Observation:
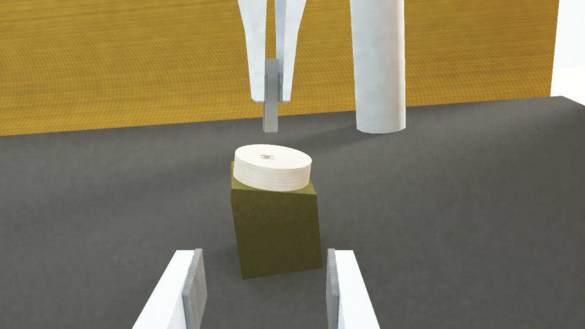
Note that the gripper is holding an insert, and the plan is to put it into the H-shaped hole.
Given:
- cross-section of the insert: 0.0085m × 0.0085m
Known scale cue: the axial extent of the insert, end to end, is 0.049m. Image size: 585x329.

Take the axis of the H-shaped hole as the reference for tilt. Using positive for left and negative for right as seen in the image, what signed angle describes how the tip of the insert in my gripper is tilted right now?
-6°
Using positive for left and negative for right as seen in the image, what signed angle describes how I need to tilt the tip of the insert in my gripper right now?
6°
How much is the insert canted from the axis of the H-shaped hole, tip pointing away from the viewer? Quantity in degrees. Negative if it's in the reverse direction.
-5
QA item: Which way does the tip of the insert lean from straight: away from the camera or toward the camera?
The tip leans 5° toward the camera.
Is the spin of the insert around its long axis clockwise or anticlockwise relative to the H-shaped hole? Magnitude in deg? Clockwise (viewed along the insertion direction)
Hard to tell from this view: somewhere between 11° clockwise and 27° anticlockwise. A closer look or another angle would help.
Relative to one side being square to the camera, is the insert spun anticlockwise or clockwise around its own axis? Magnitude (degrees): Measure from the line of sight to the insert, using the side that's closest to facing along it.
Can't tell exactly from this view: probably between 1° clockwise and 37° anticlockwise. A closer look or another angle would help.
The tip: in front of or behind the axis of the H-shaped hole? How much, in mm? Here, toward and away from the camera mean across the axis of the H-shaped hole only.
Unclear from this view: probably between 6.0 mm in front and 4.0 mm behind. A closer look or another angle would help.
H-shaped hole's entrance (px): x=267, y=156
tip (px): x=270, y=131
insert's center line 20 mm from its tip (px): x=270, y=102
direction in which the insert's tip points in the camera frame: [-0.02, 0.97, 0.23]
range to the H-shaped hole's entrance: 33.1 cm
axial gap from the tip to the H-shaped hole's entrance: 18.7 mm
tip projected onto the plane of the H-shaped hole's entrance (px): x=267, y=157
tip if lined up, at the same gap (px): x=270, y=131
